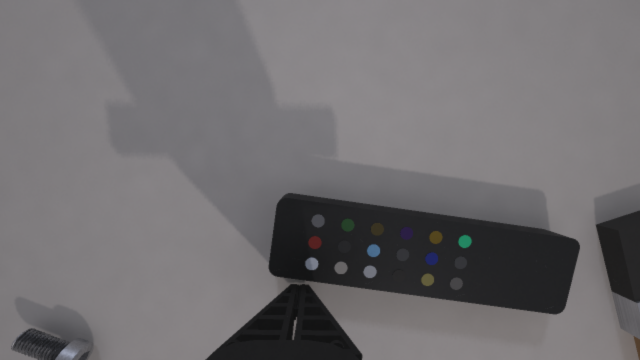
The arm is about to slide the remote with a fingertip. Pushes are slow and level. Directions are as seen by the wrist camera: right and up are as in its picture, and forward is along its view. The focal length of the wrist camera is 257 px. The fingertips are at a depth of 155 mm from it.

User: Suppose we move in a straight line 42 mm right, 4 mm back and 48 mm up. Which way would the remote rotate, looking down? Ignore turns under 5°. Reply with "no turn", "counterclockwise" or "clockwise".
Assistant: clockwise

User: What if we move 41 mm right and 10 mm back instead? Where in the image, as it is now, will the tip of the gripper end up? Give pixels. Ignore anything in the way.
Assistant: (370, 297)

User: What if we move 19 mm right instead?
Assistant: (331, 289)
